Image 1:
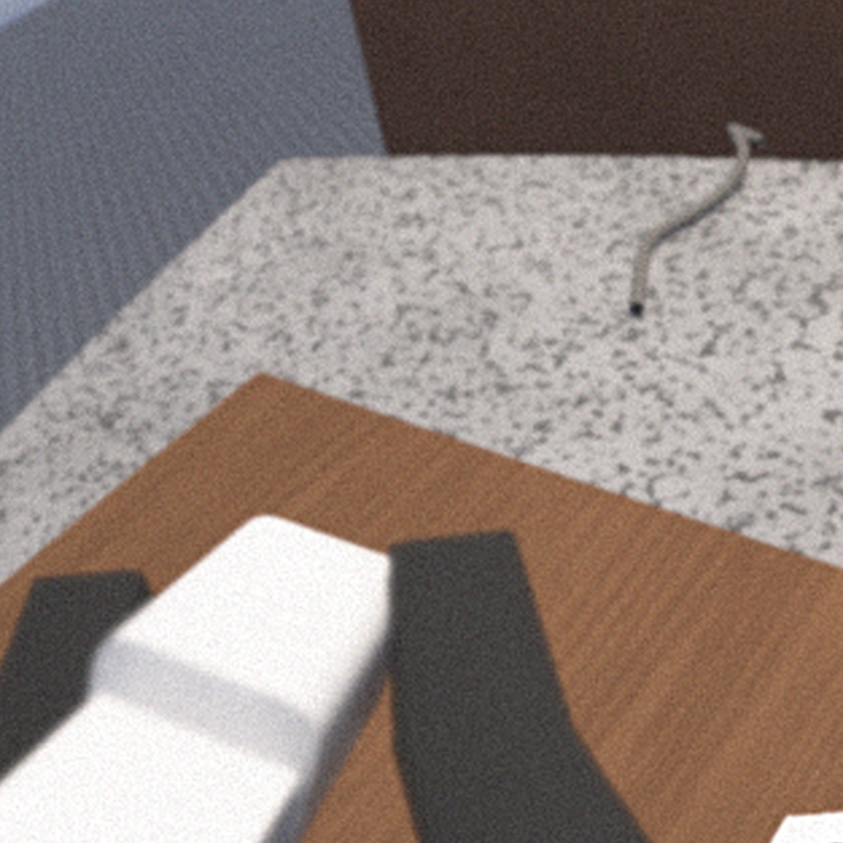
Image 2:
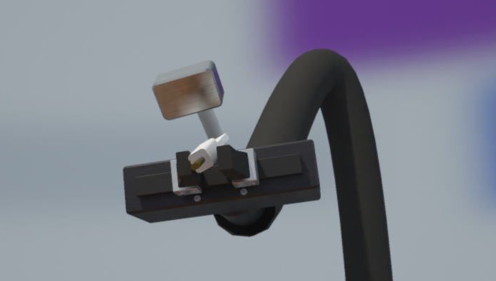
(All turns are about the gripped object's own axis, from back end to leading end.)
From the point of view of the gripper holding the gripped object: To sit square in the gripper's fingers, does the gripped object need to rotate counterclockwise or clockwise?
Counterclockwise
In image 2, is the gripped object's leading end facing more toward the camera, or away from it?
Toward
